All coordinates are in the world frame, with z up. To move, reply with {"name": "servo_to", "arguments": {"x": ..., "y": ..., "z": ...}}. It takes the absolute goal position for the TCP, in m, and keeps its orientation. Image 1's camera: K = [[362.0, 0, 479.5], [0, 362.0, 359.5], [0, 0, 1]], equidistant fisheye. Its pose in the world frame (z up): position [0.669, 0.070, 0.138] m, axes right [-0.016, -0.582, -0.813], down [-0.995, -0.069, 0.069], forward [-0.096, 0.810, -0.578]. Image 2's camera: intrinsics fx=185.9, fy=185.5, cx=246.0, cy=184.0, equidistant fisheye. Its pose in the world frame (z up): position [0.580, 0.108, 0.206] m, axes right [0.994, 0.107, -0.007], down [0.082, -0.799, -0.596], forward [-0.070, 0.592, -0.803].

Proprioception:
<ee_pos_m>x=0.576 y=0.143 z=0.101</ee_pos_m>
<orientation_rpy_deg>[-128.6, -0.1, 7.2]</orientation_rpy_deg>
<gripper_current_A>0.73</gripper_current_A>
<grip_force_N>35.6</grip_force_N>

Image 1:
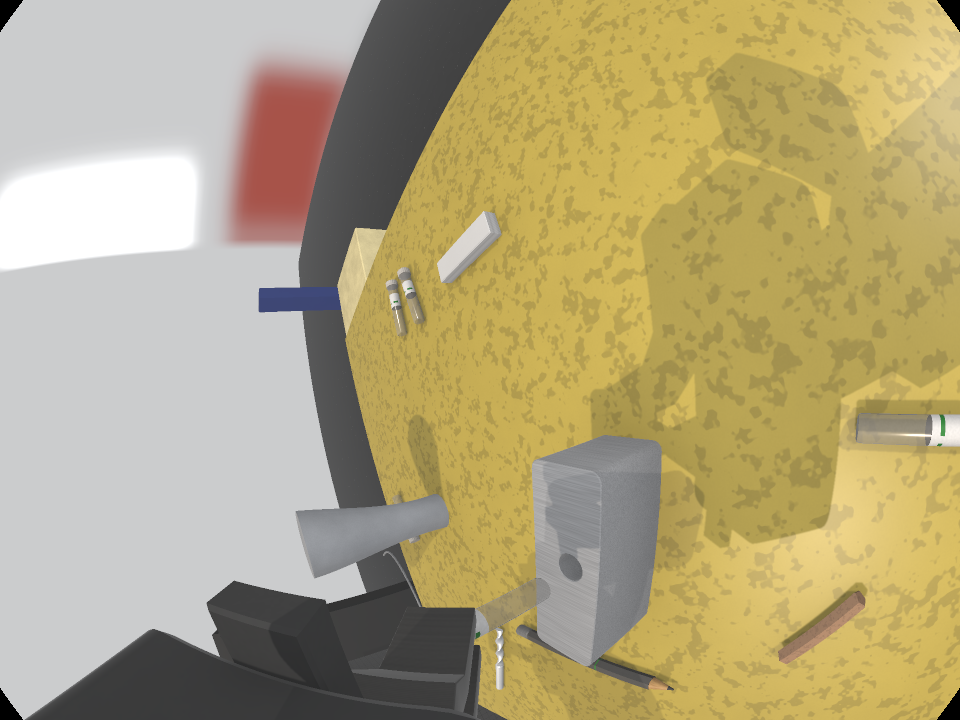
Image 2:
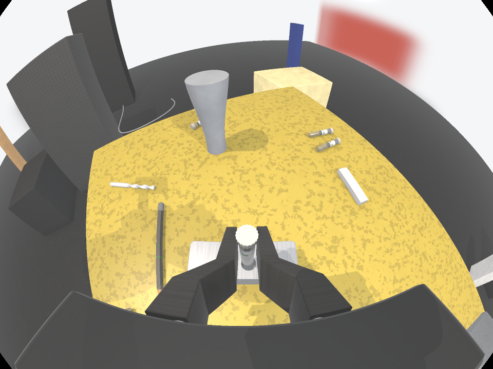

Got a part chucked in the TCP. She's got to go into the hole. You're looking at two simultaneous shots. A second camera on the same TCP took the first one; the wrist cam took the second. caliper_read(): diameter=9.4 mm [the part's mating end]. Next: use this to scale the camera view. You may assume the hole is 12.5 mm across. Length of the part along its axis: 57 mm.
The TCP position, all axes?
x=0.576 y=0.143 z=0.101

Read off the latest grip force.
35.6 N

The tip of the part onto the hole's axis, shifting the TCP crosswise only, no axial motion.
{"name": "servo_to", "arguments": {"x": 0.577, "y": 0.144, "z": 0.101}}
